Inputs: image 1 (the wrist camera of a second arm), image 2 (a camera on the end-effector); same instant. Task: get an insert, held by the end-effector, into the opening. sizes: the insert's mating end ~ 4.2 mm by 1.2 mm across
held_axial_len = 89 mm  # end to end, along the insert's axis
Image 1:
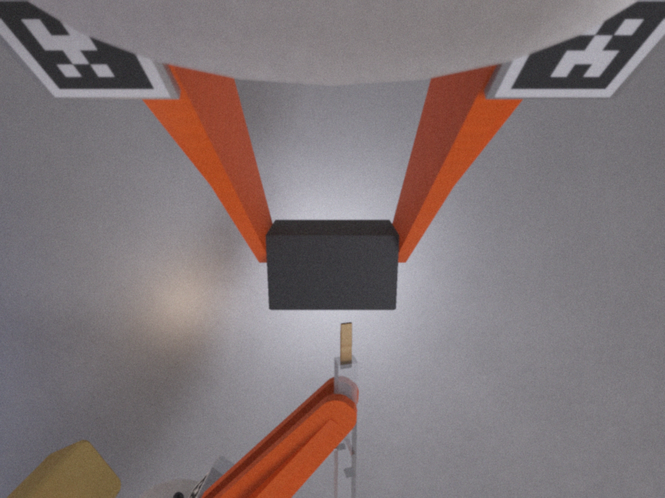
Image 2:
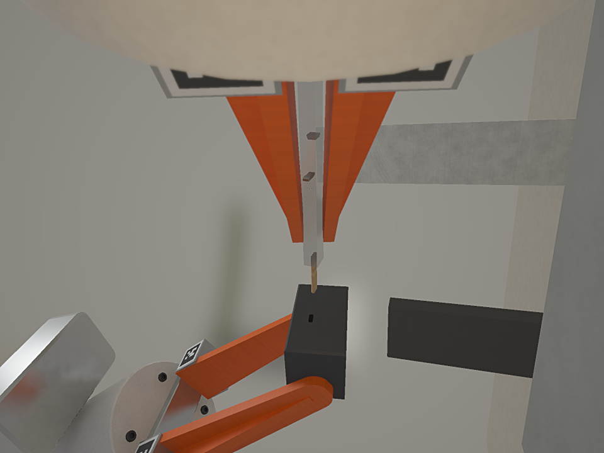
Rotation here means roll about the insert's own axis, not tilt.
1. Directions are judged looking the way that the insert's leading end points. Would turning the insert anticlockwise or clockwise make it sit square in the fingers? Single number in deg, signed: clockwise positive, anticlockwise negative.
-21.0
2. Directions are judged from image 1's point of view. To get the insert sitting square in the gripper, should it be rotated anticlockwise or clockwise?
clockwise
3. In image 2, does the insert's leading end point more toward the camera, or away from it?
away
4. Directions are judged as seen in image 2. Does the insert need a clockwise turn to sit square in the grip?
no
